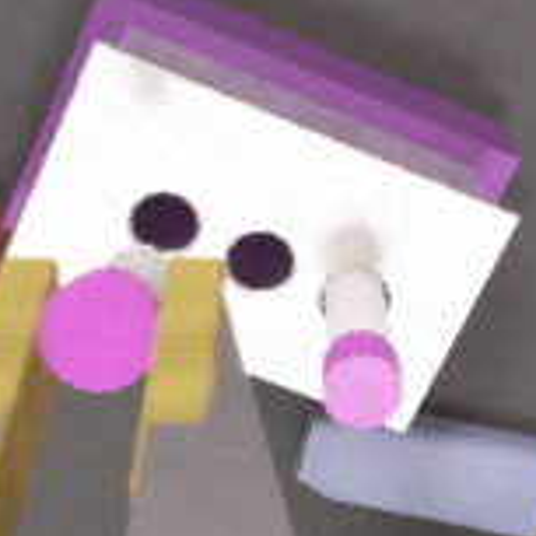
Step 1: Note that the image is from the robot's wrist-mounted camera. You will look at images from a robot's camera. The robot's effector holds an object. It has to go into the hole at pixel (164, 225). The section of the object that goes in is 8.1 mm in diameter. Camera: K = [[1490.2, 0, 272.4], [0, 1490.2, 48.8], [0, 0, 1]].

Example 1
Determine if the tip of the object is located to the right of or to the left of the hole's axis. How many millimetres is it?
Left, 1.9 mm
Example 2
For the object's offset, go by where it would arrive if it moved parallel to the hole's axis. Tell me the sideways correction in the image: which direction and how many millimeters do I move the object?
Right, 1.9 mm
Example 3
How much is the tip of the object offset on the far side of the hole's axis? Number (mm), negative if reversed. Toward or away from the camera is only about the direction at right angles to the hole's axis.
-7.2
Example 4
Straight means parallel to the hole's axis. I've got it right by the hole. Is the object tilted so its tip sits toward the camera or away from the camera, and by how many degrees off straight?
Tip away from the camera, 21°
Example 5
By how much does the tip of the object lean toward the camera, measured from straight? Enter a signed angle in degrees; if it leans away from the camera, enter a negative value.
-21°
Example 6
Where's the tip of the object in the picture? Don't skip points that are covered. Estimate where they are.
[138, 279]
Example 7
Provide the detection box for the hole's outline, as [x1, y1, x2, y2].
[130, 194, 198, 256]
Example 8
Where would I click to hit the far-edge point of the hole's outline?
[158, 256]
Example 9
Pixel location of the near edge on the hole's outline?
[170, 194]
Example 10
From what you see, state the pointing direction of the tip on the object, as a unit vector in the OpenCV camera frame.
[-0.01, 0.05, 1.00]
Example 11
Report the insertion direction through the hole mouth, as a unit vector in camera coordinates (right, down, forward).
[0.01, -0.31, 0.95]
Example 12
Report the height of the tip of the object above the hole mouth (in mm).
30.3 mm
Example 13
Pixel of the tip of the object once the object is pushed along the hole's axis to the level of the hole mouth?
[159, 174]
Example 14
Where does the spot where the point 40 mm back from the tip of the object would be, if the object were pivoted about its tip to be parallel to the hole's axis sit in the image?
[96, 490]
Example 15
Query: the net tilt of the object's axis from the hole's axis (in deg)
21 deg
